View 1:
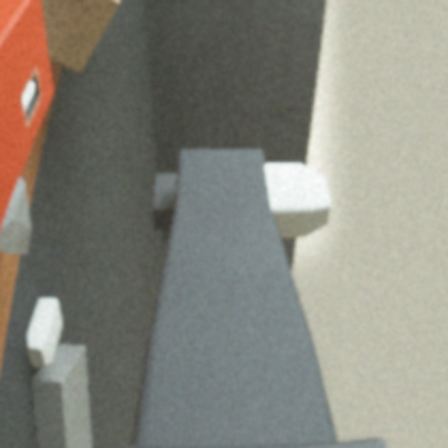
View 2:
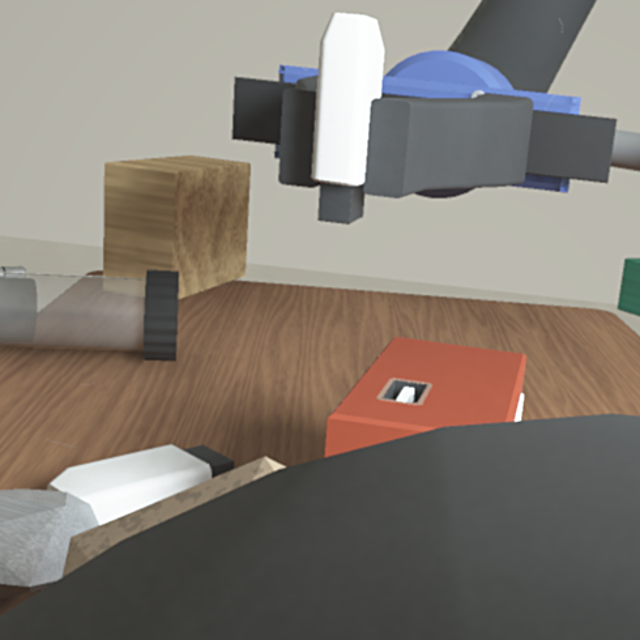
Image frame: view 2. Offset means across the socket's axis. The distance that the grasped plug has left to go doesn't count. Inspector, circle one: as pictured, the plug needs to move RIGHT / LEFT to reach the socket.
Right
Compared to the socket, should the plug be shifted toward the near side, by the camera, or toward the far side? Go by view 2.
Toward the near side, 20.6 mm.
